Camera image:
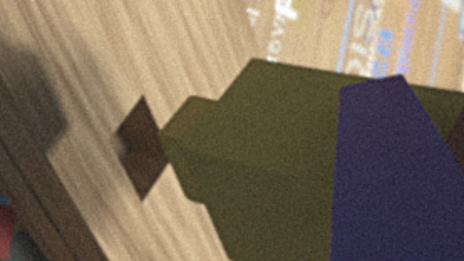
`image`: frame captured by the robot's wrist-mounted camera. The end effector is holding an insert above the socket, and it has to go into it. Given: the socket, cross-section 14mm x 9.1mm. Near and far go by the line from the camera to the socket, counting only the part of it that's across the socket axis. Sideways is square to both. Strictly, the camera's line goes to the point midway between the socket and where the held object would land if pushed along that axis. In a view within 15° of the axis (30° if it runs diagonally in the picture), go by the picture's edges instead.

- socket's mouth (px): [142, 149]
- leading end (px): [186, 147]
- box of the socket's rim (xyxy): [108, 93, 173, 203]
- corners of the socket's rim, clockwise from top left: [143, 93], [173, 157], [141, 203], [108, 140]
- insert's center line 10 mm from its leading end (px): [251, 164]
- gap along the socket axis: 12 mm
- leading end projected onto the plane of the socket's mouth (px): [114, 129]
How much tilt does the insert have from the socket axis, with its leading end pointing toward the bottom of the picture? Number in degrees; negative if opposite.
-1
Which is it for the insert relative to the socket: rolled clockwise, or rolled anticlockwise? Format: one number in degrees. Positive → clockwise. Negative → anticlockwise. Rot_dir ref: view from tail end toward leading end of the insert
+3
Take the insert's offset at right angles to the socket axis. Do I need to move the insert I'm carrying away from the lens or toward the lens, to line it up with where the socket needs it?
I need to move it away from the lens.
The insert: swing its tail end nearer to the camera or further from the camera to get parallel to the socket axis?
further
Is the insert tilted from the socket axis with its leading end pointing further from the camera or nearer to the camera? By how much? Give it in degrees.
3° further
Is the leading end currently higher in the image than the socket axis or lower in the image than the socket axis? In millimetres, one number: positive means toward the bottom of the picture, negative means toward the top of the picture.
-2
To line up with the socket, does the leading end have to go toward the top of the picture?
no
